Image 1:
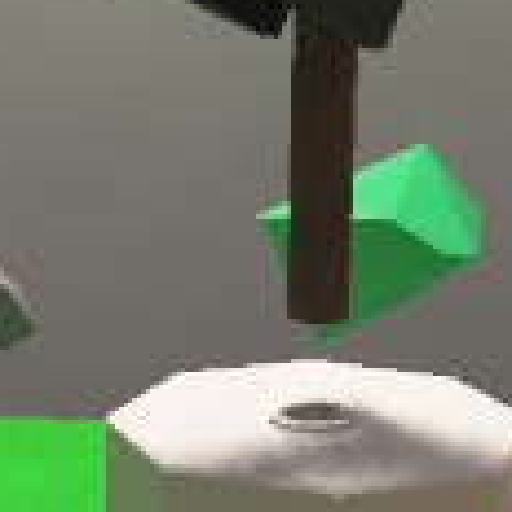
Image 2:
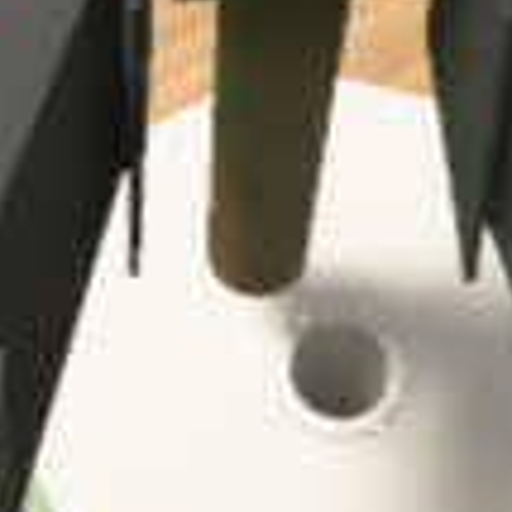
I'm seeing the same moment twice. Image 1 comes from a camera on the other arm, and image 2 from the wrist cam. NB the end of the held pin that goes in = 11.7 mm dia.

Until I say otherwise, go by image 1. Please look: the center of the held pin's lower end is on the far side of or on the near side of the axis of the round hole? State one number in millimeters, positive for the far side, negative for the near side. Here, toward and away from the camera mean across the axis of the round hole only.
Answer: 13.7

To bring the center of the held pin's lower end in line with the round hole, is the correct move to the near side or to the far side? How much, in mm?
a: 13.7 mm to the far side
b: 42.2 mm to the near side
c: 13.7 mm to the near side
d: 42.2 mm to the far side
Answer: c

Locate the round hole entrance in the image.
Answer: [313, 412]

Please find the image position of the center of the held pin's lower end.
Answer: [317, 316]

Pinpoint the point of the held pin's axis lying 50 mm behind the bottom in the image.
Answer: [325, 51]

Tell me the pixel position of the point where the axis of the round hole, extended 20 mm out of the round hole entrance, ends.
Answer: [317, 306]

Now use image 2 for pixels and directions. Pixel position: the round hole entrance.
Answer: [340, 370]

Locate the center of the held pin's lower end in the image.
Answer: [257, 250]

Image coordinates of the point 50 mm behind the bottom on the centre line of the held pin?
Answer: [281, 22]

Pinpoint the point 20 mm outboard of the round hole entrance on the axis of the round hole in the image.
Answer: [356, 306]

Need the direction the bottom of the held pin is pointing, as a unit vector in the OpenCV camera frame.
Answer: [-0.08, 0.48, 0.87]

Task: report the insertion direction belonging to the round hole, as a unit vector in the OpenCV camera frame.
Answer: [-0.08, 0.48, 0.87]

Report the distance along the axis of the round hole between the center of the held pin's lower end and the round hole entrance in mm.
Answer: 14.8 mm

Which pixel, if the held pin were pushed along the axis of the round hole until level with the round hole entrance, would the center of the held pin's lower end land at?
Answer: [251, 299]

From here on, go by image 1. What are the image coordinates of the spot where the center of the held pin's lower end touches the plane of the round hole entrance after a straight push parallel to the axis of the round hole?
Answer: [314, 391]
